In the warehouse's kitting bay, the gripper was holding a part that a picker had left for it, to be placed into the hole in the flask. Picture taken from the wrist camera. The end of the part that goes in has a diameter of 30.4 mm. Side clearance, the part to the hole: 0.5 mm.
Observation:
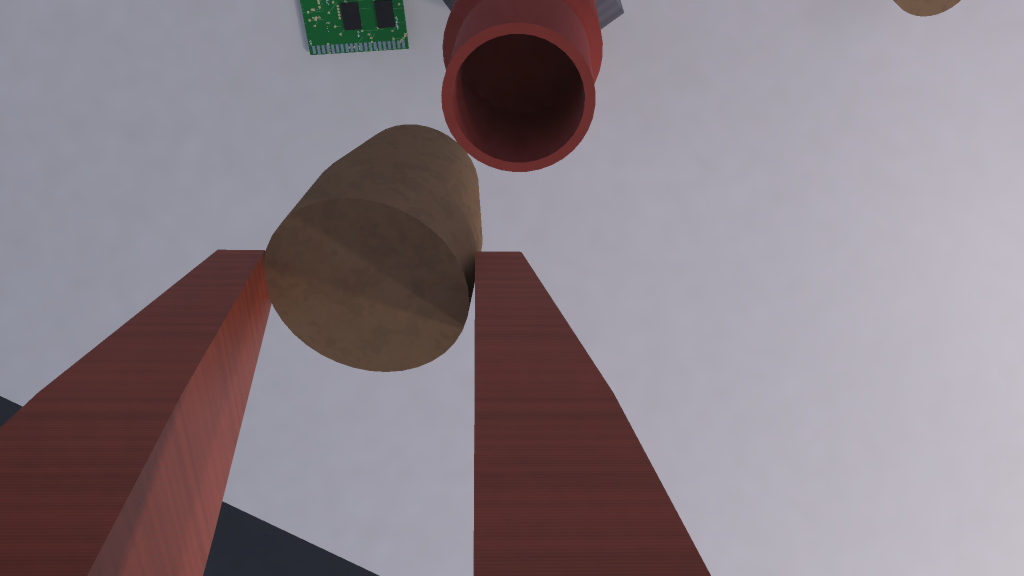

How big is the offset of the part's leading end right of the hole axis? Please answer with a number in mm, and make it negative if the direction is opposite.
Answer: -17.2

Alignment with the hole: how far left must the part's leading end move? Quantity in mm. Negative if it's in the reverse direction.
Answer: -17.2

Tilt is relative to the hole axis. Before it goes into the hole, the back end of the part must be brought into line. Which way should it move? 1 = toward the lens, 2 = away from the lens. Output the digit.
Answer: 1

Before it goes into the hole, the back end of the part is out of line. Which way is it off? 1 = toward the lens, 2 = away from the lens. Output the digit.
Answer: 2

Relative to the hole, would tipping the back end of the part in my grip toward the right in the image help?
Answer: Yes

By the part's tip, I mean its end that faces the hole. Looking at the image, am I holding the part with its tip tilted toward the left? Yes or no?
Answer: No

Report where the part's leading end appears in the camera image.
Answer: (417, 181)

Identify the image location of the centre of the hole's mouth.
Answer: (518, 100)

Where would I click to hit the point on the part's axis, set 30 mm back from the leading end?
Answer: (374, 270)

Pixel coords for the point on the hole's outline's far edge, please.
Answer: (505, 161)

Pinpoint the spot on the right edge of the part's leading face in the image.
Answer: (477, 196)

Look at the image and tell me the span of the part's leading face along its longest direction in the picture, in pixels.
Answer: 125 px

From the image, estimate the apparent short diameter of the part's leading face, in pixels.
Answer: 106 px

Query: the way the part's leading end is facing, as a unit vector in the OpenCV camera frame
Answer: [0.14, -0.56, 0.81]

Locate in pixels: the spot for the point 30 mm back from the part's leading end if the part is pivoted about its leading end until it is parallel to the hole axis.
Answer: (393, 259)

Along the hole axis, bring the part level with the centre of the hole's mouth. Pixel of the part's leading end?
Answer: (445, 91)
